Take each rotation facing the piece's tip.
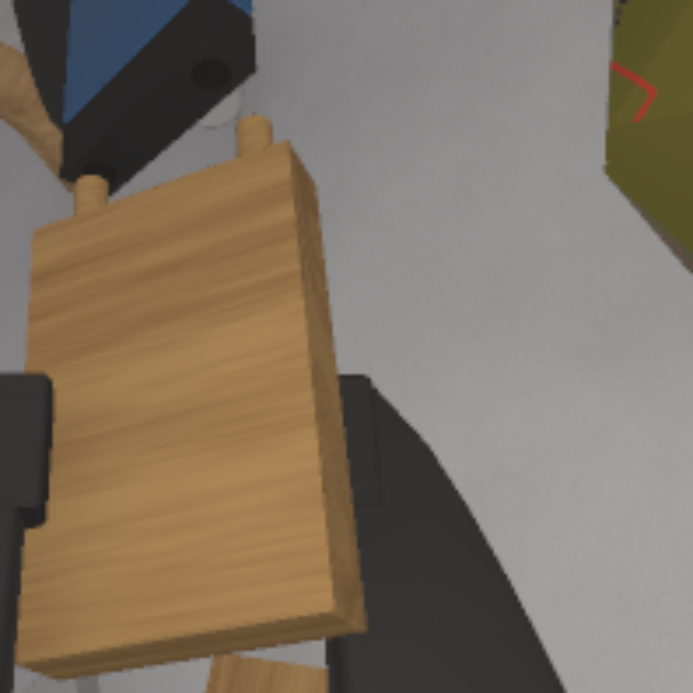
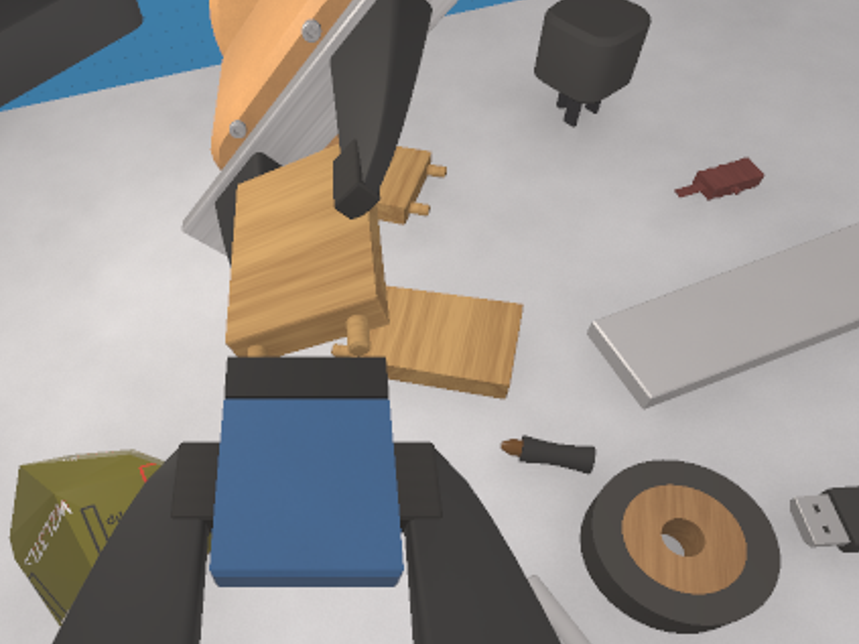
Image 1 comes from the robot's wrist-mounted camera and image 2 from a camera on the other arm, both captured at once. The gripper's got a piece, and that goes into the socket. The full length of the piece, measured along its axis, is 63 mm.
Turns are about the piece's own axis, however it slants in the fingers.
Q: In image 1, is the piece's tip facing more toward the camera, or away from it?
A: away

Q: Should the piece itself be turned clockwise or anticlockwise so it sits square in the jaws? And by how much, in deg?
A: anticlockwise, 28°
